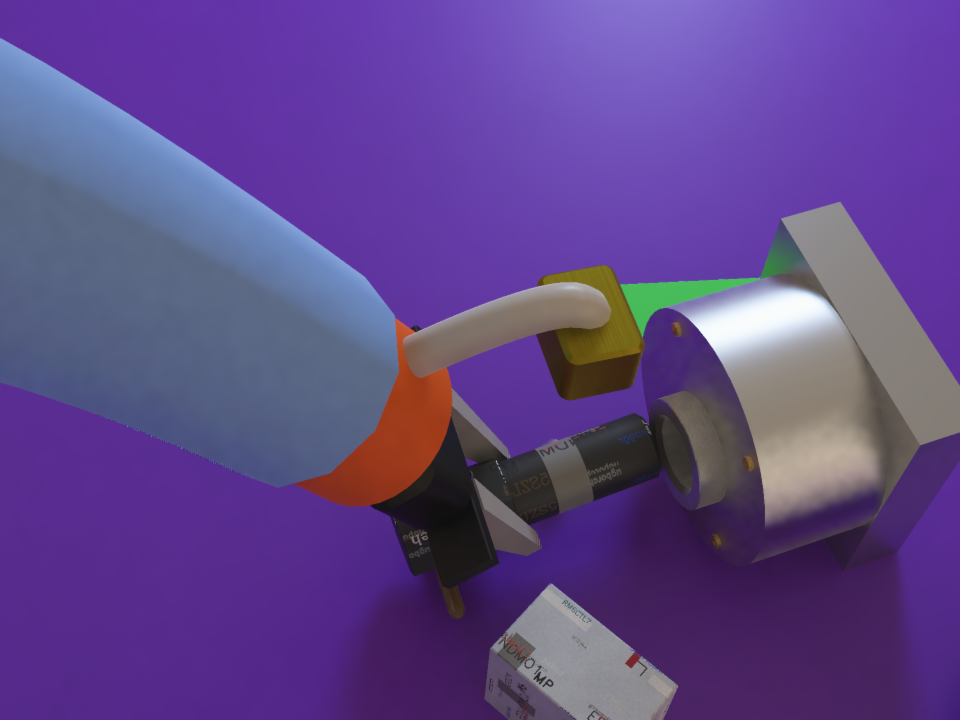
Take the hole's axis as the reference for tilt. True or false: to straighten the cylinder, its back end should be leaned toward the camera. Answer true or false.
true
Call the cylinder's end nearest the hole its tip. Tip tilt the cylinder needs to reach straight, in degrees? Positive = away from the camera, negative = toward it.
+5°
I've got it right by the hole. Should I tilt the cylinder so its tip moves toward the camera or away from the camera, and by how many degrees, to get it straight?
Tip away from the camera, 5°
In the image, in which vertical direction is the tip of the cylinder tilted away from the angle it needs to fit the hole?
Up
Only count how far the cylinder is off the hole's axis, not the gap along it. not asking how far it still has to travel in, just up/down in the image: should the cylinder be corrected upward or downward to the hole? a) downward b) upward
a
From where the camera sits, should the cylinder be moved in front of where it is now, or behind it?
in front
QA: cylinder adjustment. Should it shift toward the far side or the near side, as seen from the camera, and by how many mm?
Near side, 17.2 mm
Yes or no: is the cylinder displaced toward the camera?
No
